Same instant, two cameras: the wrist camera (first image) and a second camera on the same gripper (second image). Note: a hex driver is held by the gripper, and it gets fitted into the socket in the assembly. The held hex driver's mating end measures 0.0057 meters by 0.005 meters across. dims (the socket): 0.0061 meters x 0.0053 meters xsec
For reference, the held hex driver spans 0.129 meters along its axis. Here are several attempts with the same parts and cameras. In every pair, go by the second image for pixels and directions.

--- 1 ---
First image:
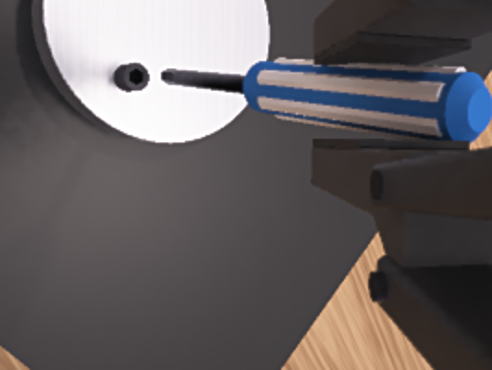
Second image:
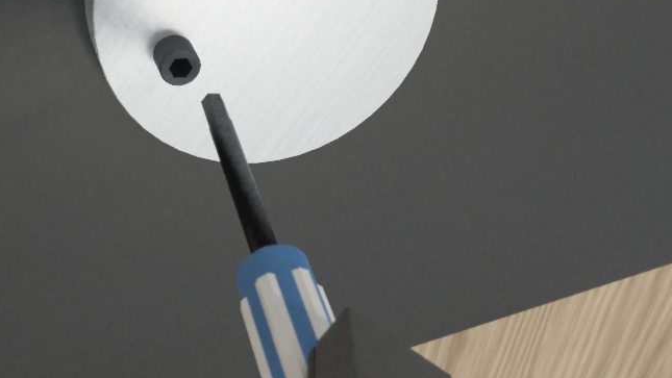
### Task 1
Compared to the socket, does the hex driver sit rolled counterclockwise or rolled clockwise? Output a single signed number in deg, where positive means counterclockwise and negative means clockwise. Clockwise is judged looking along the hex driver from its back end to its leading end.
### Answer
-1
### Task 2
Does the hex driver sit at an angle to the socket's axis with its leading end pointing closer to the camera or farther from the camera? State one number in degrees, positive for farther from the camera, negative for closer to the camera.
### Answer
-4
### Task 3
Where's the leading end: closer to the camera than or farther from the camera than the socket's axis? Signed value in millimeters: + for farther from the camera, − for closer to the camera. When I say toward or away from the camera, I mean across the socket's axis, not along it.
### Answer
5

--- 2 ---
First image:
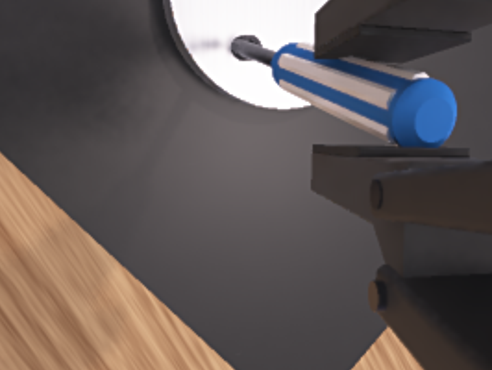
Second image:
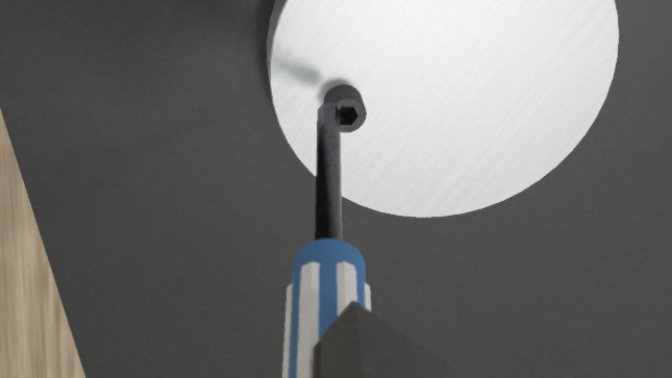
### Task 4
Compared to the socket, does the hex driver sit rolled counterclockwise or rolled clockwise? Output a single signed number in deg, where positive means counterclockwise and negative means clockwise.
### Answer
-1
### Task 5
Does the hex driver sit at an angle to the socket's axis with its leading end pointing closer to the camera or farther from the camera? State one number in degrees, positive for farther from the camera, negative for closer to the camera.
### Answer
-4
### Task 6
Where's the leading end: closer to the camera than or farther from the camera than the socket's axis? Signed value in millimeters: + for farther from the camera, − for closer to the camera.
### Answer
-5

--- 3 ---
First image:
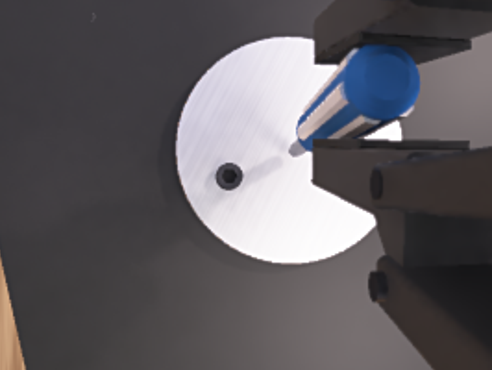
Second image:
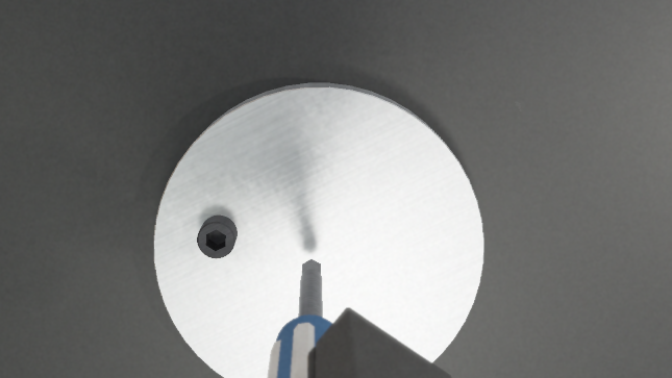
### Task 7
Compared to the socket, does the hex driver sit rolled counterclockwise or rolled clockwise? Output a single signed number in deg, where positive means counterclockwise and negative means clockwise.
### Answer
5
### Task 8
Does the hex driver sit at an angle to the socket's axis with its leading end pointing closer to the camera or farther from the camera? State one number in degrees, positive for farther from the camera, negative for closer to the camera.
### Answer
0
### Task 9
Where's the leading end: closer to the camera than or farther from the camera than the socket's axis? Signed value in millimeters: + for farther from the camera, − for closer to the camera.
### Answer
2

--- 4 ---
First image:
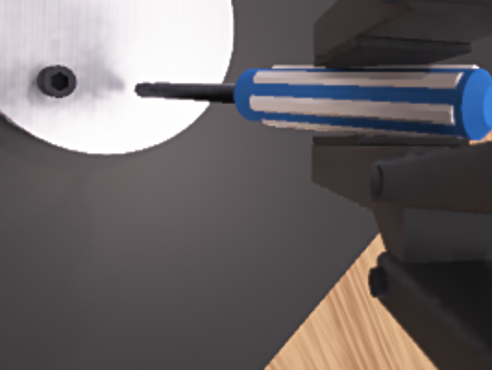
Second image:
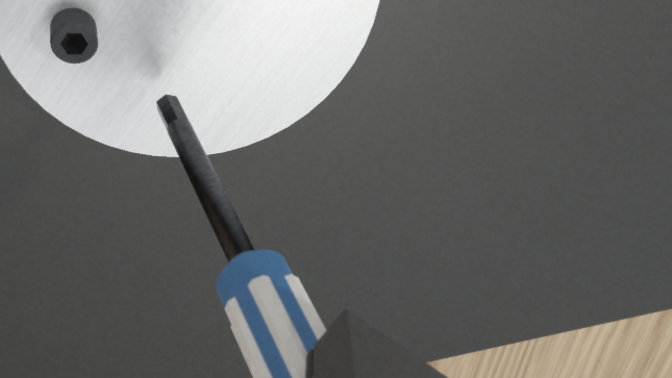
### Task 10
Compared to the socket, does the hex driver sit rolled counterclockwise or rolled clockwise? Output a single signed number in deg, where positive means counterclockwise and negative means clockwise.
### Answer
-18
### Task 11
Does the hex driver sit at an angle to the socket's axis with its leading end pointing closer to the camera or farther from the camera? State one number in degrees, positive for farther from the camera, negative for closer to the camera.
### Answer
-8
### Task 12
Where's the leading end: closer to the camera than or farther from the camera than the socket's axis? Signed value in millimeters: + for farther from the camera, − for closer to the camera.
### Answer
16

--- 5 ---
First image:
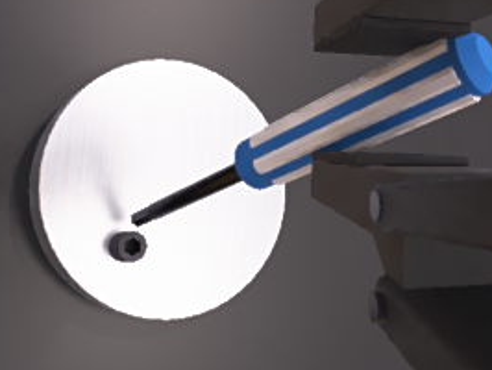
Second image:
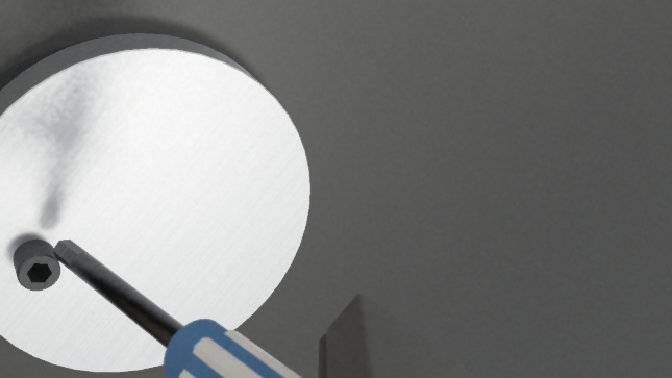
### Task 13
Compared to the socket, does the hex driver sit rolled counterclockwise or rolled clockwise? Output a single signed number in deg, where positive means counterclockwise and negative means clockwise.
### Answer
-1
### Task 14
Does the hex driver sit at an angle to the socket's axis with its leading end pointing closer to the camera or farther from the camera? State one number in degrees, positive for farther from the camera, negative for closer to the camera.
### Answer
0
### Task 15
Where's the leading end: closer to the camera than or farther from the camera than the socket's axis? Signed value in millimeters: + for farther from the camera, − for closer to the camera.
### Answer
-5

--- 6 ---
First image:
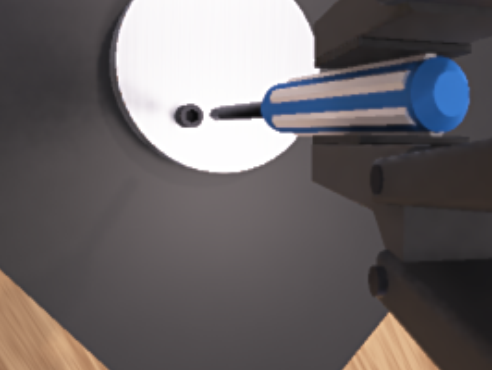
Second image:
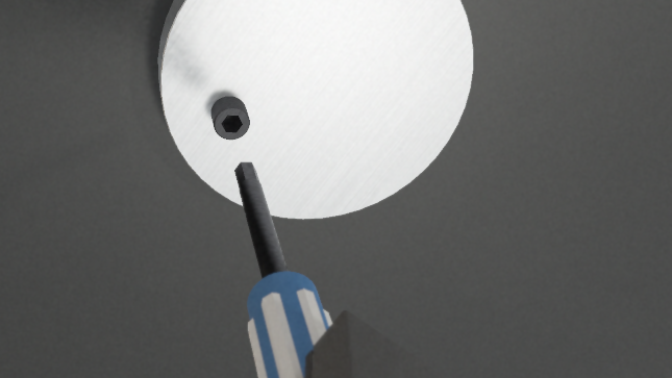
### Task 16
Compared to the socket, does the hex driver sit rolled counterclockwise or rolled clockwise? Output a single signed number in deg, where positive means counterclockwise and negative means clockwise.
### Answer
0
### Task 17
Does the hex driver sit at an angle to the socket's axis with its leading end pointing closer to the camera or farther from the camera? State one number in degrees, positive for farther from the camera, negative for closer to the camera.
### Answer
0
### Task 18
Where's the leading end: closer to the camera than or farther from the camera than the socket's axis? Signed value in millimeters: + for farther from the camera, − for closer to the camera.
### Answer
0
